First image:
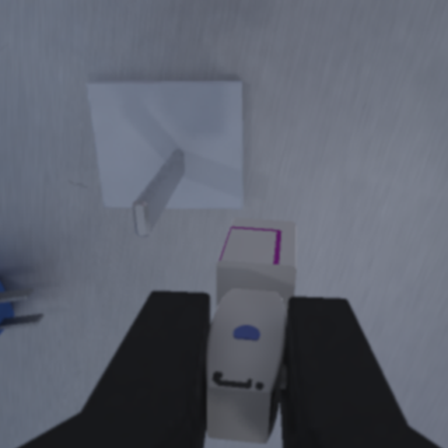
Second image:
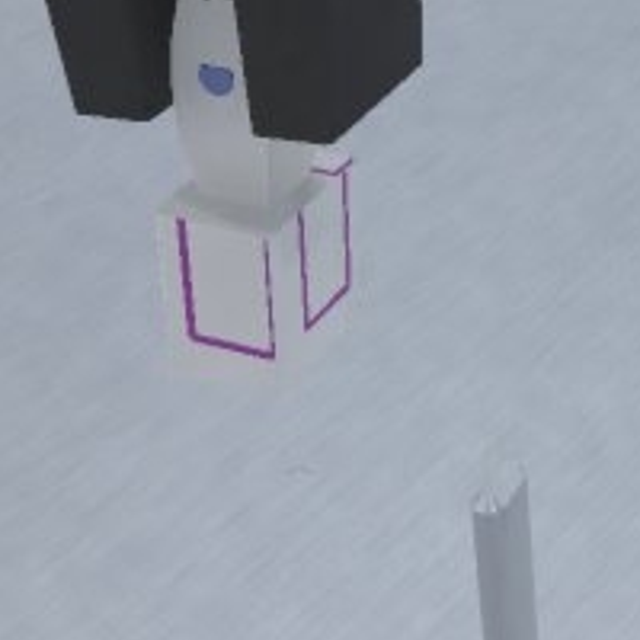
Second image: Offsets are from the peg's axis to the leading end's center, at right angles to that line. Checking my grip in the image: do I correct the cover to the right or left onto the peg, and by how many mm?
Right, 24.4 mm
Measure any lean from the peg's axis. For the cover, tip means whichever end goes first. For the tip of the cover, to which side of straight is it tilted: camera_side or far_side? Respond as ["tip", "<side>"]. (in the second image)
["tip", "far_side"]
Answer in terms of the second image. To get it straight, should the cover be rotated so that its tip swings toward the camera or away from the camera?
Toward the camera
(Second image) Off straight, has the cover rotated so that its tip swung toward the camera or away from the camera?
Away from the camera
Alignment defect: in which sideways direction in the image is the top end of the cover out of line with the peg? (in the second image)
Right
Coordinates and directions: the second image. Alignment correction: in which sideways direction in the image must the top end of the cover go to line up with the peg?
Left
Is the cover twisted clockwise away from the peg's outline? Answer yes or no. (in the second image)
Yes
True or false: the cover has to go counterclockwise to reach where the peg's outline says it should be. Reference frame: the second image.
True.
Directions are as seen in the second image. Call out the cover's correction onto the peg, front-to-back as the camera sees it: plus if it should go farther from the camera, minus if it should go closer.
-18.8 mm
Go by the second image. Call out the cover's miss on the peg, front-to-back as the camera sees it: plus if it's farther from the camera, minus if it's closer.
+18.8 mm
